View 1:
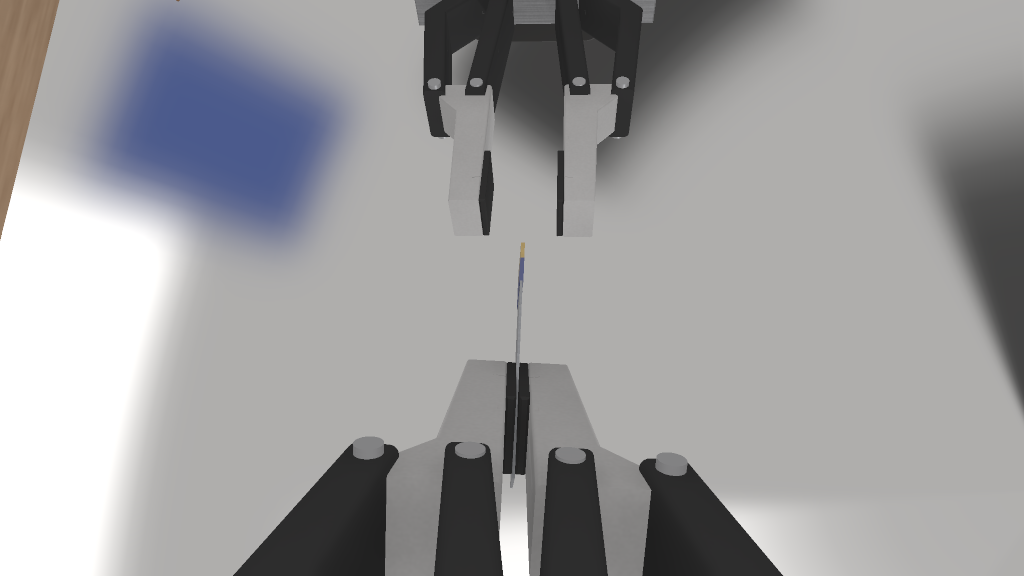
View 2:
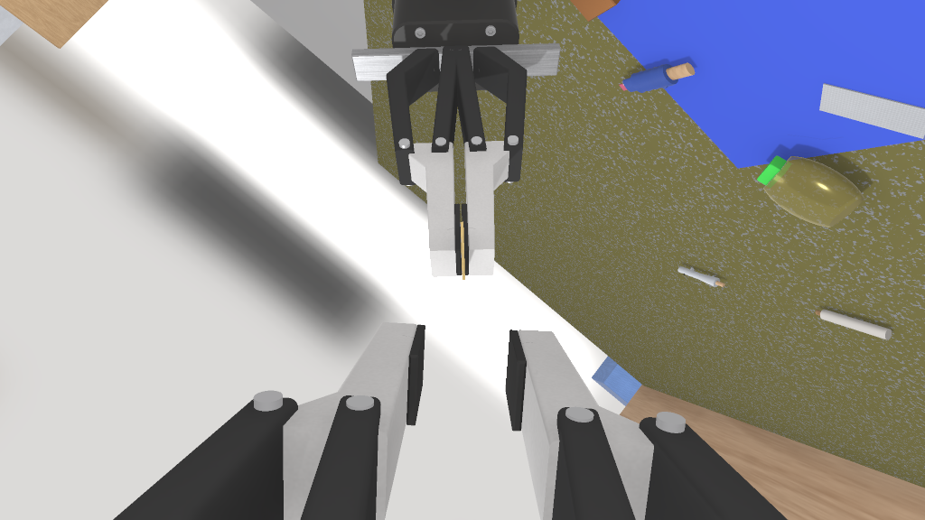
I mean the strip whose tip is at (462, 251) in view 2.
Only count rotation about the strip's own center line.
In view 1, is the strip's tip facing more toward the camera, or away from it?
away
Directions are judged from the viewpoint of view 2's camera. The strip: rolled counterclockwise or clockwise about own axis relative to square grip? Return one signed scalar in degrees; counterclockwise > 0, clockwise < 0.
0
